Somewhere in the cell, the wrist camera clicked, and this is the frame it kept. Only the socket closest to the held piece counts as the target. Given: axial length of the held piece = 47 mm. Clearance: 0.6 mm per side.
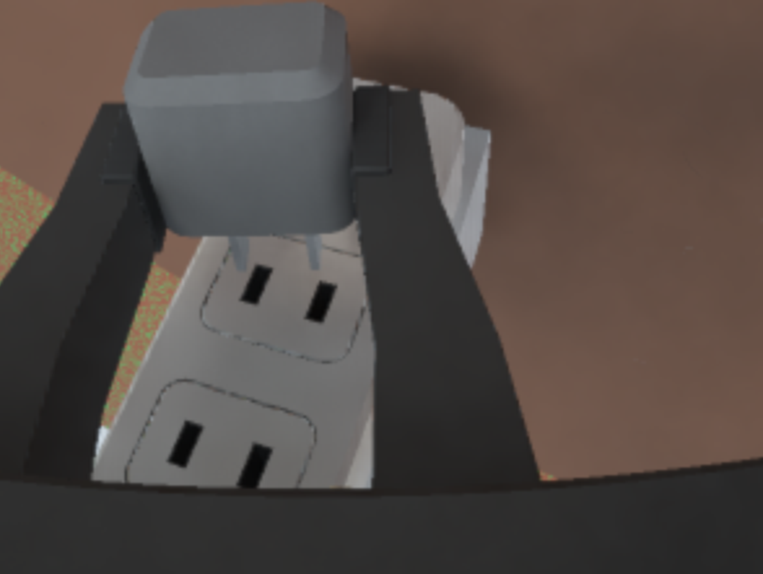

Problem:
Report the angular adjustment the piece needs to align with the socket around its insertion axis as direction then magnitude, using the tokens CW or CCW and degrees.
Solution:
CW 17.3

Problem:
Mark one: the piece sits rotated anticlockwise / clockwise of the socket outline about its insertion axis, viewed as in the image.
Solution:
anticlockwise

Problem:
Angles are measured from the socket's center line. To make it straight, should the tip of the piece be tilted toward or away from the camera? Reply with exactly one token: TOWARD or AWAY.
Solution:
AWAY
